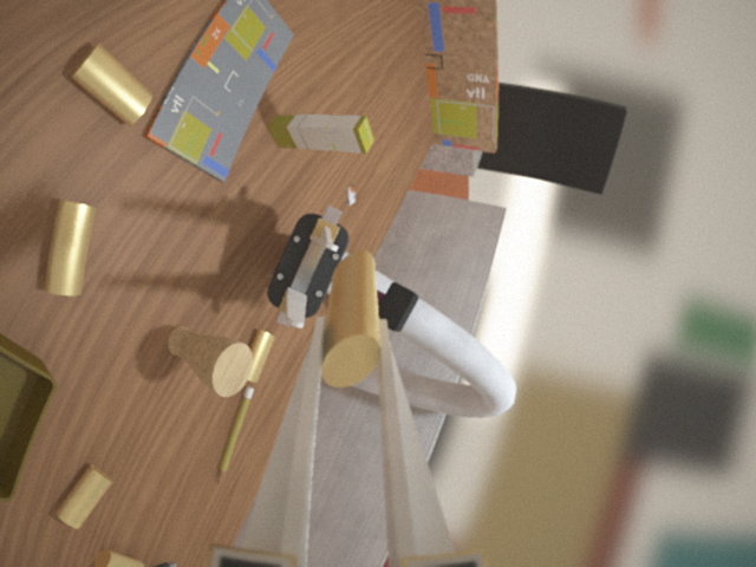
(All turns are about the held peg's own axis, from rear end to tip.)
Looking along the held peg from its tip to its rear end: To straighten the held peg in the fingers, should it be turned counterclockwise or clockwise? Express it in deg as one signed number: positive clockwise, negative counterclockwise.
+26
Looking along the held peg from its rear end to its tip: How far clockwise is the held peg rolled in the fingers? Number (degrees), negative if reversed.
+26
